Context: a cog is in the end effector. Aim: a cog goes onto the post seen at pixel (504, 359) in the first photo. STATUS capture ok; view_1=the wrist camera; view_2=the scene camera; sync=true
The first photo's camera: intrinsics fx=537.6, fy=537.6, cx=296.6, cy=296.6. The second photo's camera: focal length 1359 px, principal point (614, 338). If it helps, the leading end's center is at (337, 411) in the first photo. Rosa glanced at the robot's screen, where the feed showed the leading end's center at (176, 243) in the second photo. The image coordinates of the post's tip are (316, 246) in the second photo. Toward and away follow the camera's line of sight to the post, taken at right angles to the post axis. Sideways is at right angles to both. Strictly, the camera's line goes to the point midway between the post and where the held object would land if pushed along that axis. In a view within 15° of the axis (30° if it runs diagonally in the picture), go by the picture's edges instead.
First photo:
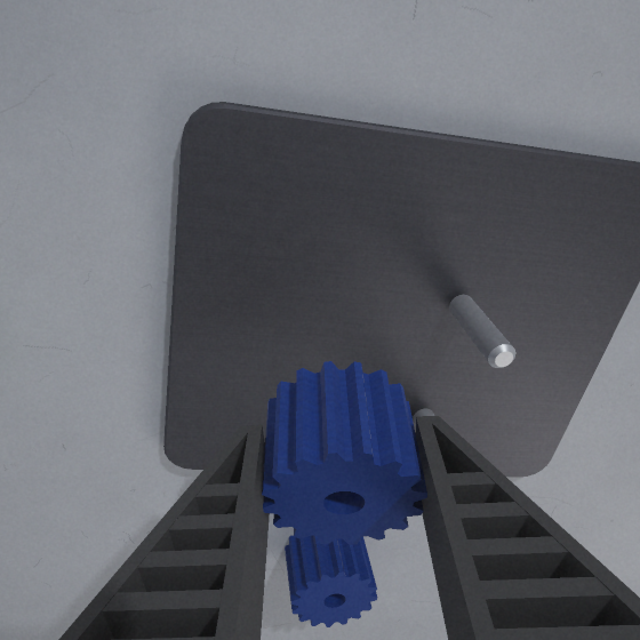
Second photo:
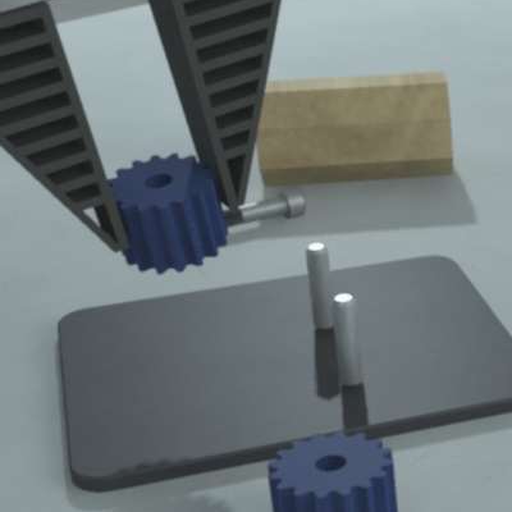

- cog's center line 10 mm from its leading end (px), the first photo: (341, 459)
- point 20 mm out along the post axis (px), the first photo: (559, 428)
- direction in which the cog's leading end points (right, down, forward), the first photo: [0.01, -0.61, 0.79]
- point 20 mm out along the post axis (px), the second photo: (308, 172)
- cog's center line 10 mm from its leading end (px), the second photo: (166, 208)
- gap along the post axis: 9 mm
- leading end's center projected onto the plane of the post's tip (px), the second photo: (181, 278)
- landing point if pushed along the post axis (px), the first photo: (328, 380)
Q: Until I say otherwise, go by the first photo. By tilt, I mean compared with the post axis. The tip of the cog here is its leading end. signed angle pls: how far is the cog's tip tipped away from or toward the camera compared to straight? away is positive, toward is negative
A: -5°
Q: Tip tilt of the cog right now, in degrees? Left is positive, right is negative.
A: -11°
